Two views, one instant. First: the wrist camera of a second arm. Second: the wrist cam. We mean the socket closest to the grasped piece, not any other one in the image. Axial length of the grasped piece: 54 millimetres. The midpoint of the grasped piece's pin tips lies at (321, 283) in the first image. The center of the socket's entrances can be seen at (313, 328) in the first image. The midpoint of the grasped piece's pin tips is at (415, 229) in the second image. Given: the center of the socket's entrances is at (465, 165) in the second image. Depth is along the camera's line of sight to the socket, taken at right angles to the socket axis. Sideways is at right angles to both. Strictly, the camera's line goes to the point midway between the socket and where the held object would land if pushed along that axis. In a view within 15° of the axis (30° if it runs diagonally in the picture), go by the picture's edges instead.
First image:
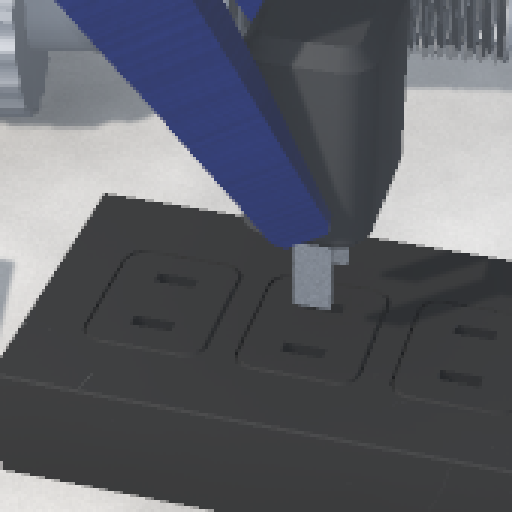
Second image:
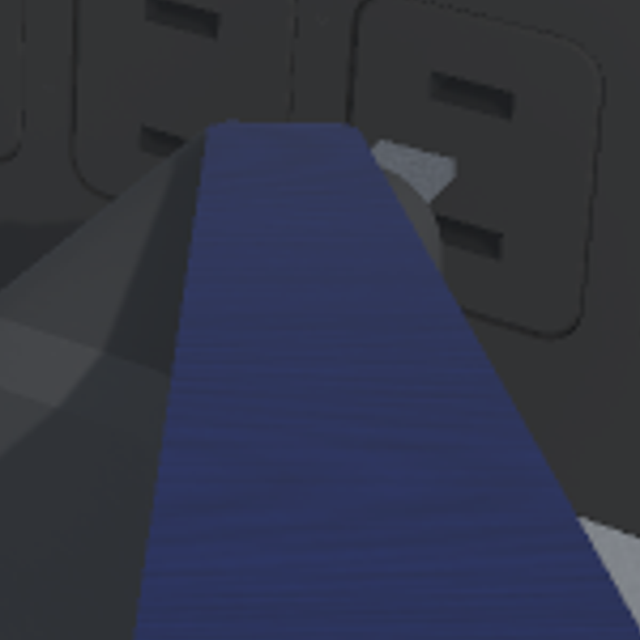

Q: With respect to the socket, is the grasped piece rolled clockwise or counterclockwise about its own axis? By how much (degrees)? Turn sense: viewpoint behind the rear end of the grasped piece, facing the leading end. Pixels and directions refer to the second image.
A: 1° counterclockwise
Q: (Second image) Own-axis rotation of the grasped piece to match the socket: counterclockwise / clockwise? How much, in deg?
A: 1° clockwise
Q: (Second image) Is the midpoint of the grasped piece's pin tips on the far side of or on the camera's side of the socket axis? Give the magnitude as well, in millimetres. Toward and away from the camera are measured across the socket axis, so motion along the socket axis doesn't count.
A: 2.2 mm to the far side
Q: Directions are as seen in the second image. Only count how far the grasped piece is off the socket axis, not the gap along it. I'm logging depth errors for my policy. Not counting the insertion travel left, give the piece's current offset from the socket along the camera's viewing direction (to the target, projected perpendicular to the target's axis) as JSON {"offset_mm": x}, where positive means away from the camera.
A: {"offset_mm": 2.2}
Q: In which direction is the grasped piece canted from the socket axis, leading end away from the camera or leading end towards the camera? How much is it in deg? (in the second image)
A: 0°
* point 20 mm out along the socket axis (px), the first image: (314, 232)
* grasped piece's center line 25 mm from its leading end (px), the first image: (324, 158)
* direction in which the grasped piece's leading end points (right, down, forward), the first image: [-0.03, 0.75, 0.66]
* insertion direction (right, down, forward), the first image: [-0.02, 0.75, 0.66]
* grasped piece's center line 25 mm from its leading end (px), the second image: (270, 378)
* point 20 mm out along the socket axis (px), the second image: (362, 272)
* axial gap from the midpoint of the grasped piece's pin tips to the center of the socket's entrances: 8.1 mm
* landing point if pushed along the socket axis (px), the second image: (455, 187)
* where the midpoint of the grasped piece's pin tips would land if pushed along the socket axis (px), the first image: (321, 321)
